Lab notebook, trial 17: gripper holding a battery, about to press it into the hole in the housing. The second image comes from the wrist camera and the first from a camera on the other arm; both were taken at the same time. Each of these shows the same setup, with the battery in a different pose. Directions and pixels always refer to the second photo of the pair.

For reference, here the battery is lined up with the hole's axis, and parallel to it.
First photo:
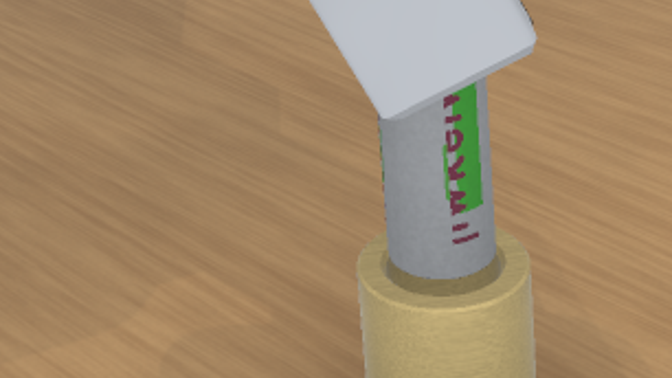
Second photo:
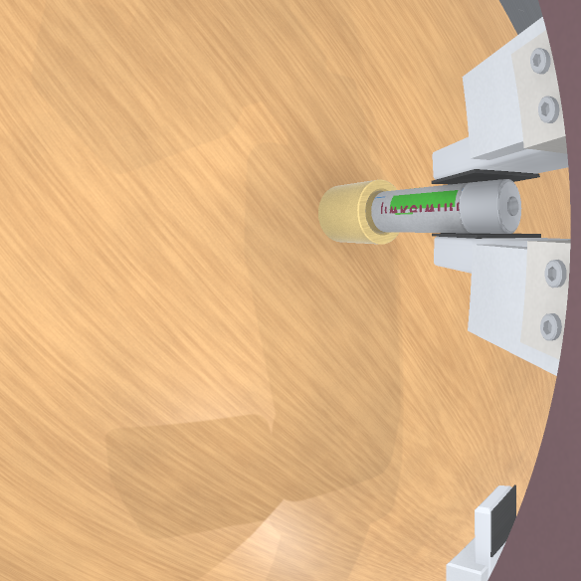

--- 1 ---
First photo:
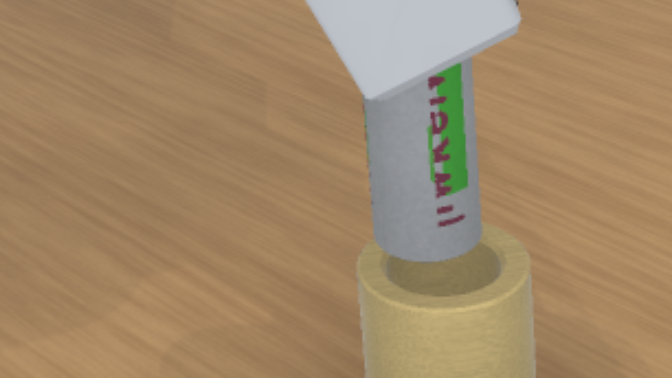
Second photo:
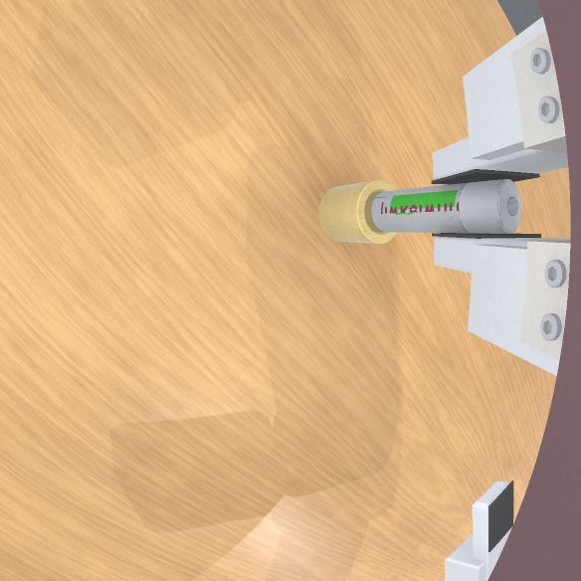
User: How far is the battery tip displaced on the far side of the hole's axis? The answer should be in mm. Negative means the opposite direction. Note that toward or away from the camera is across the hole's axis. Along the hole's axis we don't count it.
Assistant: -1.7
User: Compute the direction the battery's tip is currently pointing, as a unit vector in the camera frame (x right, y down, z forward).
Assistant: [-0.42, 0.00, 0.91]

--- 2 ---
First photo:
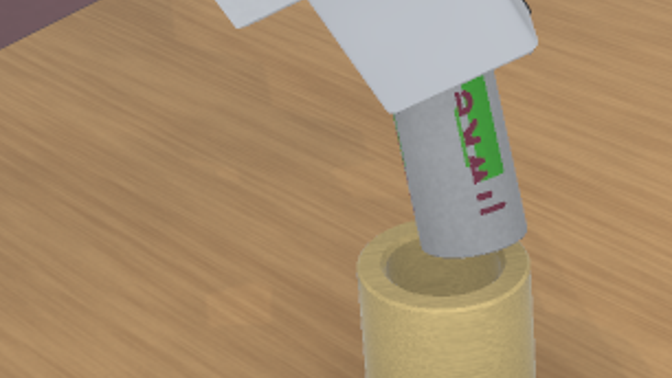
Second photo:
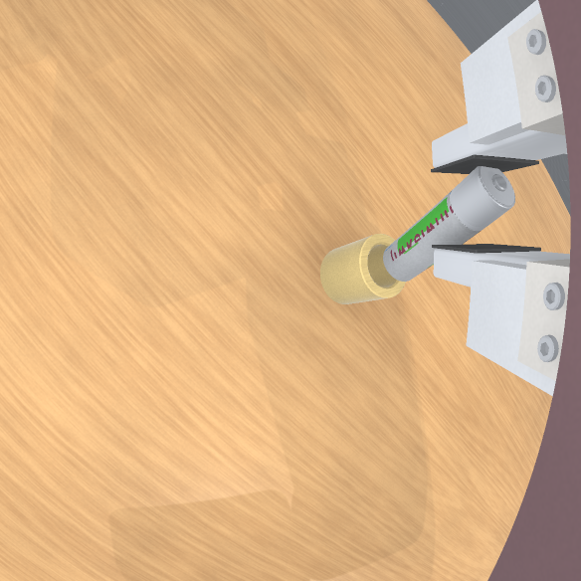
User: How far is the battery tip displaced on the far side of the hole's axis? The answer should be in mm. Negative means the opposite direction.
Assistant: +4.4
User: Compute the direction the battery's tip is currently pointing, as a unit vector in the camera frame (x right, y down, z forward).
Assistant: [-0.26, 0.48, 0.84]

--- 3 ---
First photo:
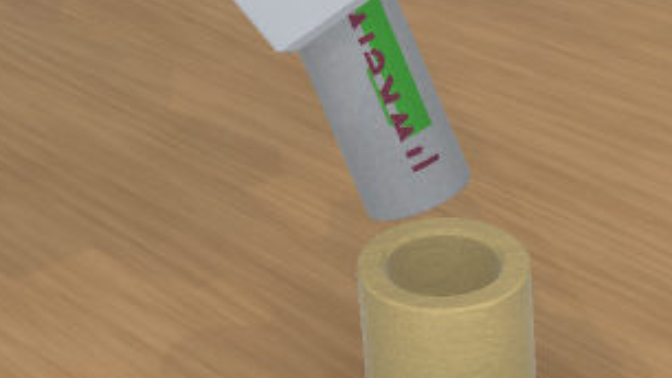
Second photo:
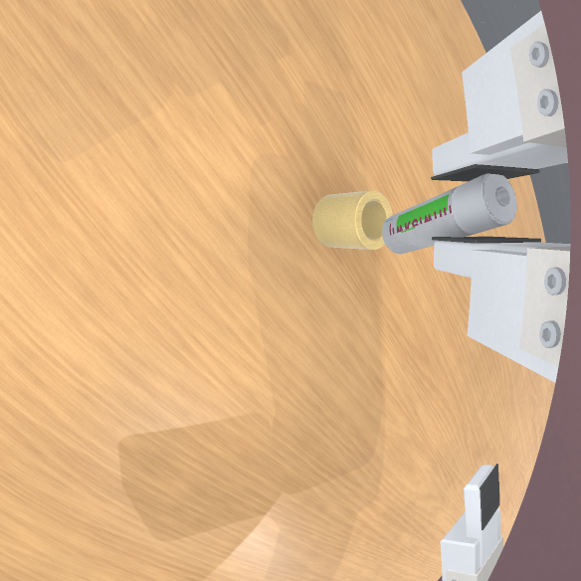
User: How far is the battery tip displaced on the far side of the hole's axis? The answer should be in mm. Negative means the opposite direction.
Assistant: -2.6
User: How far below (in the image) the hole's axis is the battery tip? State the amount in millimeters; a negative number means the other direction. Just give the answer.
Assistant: +5.4
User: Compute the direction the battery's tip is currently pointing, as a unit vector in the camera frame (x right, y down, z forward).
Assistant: [-0.24, 0.21, 0.95]
